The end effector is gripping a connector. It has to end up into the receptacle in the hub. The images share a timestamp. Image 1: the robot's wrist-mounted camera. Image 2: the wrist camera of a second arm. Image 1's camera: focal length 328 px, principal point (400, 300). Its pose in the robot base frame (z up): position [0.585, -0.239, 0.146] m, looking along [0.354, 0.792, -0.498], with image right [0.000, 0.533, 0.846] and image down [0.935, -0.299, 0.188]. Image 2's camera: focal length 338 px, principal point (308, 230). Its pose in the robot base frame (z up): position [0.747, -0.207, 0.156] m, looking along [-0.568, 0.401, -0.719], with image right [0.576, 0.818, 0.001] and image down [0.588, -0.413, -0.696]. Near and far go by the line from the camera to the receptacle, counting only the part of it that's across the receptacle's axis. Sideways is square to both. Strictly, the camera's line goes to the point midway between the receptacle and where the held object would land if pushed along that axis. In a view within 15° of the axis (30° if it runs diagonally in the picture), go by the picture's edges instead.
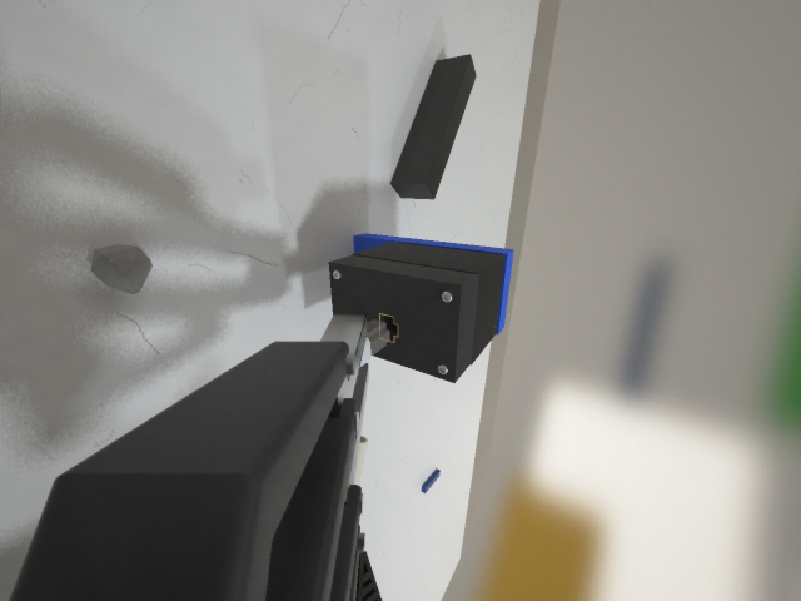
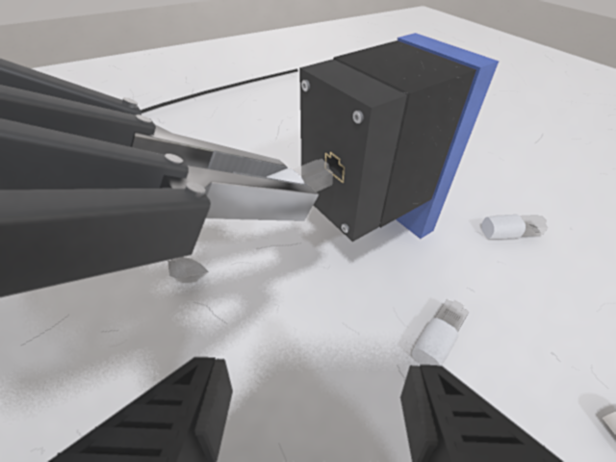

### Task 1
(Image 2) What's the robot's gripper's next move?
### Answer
It's lined up and straight, so slide it straight in.
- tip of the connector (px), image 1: (380, 332)
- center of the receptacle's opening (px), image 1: (386, 328)
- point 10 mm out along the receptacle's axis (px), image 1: (374, 336)
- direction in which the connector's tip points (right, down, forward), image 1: [0.53, -0.30, 0.80]
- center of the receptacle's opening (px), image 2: (334, 167)
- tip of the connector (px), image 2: (325, 171)
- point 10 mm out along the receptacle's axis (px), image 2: (316, 175)
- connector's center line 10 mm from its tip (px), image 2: (306, 179)
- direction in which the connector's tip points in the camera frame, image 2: [0.82, -0.41, 0.41]
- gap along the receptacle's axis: 5.2 mm
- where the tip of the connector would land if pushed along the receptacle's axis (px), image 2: (334, 167)
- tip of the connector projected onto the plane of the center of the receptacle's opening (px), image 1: (386, 327)
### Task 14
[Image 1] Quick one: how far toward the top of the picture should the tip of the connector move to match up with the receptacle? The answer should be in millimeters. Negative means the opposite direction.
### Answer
-0.1
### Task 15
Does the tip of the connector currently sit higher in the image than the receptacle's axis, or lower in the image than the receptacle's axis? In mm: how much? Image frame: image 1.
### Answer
0.1 mm higher
